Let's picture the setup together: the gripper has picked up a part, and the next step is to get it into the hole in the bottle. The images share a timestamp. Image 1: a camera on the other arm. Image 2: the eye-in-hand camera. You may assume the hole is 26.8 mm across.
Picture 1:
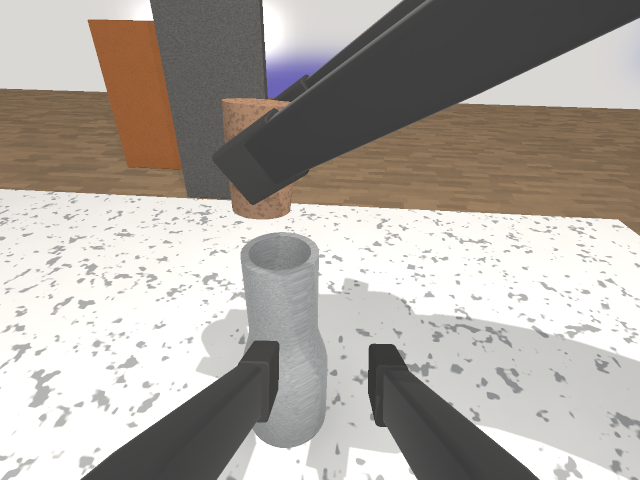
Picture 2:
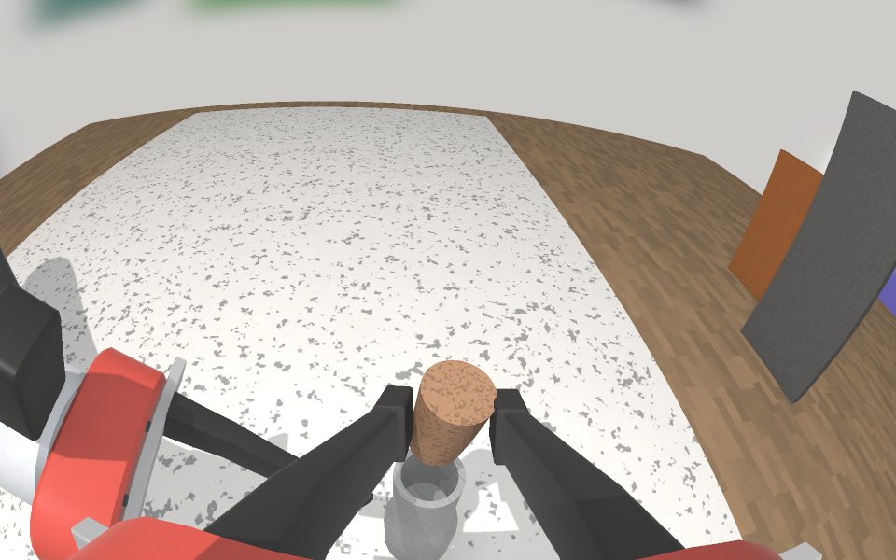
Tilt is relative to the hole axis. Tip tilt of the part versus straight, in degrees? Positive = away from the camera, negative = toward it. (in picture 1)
-5.9°

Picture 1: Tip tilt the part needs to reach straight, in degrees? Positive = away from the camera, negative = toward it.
+5.9°

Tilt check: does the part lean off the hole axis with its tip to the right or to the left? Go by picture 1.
Left

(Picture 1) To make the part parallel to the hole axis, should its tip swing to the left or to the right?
Right

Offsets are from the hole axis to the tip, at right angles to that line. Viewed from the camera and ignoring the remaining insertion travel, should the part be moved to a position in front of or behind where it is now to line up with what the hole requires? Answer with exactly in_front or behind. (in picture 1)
in_front

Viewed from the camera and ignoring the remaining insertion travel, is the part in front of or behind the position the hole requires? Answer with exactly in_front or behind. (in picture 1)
behind

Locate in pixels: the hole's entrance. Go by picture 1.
(280, 251)

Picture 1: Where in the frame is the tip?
(261, 208)

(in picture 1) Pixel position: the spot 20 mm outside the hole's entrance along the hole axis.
(278, 210)

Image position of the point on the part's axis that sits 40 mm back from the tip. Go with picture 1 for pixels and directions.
(261, 104)

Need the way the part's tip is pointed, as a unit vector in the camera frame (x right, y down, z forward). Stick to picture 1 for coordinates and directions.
[-0.07, 0.90, 0.42]

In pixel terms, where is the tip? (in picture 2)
(435, 442)

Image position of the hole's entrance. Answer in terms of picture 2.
(429, 475)

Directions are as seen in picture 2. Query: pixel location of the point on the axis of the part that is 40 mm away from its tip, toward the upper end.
(459, 392)

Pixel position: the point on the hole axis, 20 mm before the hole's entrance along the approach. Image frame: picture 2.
(433, 456)

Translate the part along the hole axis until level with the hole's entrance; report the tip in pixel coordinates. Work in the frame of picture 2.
(431, 461)

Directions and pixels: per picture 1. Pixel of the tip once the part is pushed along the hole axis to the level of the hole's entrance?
(264, 249)
